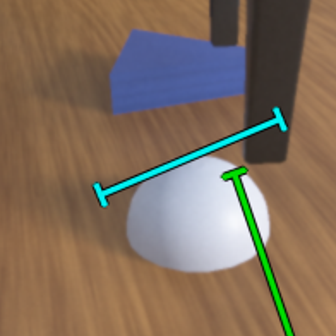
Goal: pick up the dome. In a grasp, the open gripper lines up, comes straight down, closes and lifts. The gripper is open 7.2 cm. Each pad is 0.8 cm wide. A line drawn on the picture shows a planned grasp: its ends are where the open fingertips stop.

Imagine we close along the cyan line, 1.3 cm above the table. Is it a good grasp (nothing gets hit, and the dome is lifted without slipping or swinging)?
No.
